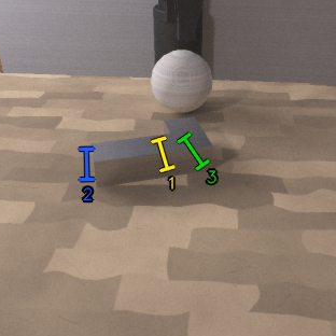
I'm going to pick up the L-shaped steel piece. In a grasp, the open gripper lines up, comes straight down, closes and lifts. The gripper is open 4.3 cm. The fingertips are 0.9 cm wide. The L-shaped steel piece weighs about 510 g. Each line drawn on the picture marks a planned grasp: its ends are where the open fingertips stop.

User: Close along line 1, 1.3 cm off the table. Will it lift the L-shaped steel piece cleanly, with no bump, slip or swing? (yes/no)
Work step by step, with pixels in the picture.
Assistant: Open fingertips: (158, 139) and (167, 168)
Way in: clear.
The fingers overlap it by 0.8 cm from their tips.
Width at the pads: 2.7 cm
Once gripped, the pads press on it head-on.
Weight: about 510 g
Center of mass: (159, 152), 0.5 cm horizontally from the middle of where it's gripped
The pads can hold that.
Answer: yes
